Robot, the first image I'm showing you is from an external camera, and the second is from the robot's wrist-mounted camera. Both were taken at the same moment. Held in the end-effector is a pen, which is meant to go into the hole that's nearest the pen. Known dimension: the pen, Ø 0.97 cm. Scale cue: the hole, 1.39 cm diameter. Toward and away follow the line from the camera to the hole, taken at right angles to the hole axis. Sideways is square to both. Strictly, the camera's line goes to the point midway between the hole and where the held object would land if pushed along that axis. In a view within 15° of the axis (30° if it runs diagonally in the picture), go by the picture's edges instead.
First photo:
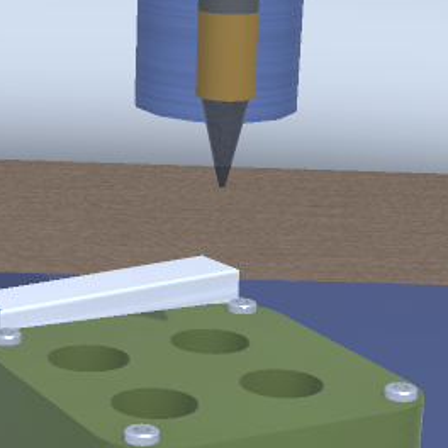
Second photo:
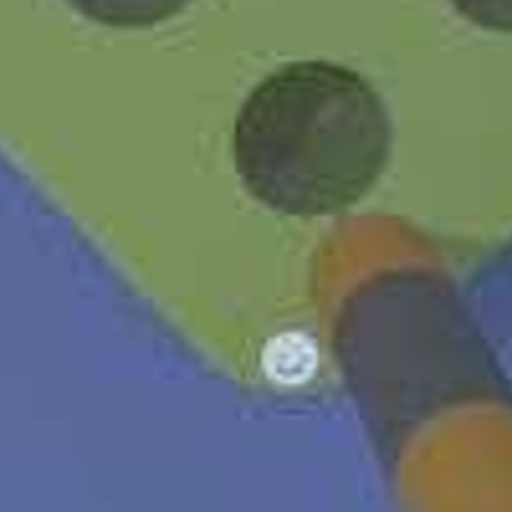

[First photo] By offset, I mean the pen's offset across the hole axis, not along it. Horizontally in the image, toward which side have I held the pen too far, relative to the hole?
The right.
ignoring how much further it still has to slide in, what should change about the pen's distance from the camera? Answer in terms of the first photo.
make it farther
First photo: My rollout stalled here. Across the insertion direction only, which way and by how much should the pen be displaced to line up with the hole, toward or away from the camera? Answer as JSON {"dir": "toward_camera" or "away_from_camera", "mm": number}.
{"dir": "away_from_camera", "mm": 1.5}
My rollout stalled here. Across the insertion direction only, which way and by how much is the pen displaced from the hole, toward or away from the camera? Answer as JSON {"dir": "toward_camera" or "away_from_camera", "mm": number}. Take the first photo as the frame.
{"dir": "toward_camera", "mm": 1.5}
